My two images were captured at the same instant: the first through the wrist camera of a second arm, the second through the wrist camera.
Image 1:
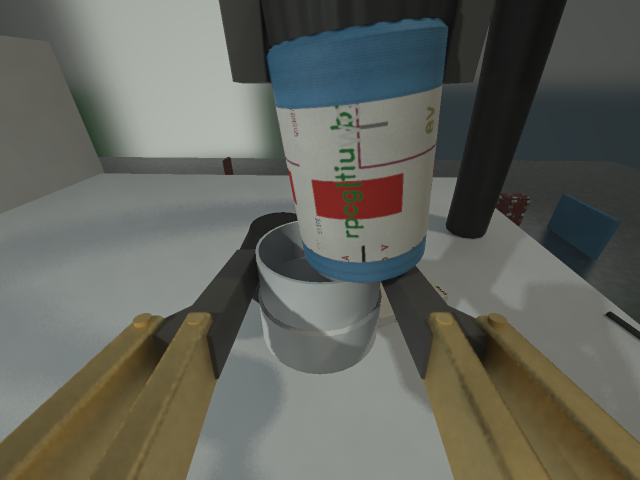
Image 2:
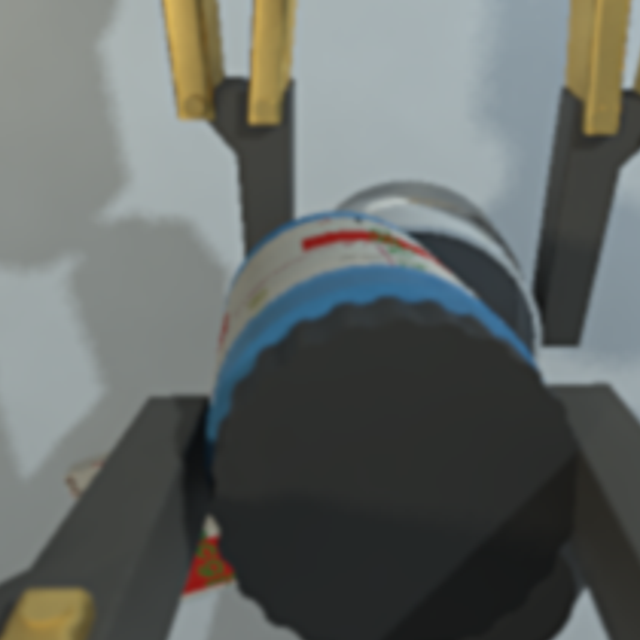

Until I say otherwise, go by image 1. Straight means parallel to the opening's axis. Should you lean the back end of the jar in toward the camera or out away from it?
away

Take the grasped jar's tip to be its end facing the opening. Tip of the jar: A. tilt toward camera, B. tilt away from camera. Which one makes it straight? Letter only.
A

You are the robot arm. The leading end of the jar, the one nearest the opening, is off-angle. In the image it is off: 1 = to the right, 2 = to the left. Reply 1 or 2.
1

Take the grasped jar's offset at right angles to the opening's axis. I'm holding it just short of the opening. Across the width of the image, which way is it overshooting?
To the right.

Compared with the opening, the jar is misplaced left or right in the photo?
Right

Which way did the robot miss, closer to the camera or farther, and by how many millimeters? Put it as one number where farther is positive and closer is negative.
-5.7 mm

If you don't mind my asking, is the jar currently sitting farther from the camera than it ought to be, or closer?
closer

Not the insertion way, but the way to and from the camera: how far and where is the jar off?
5.7 mm too close to the camera
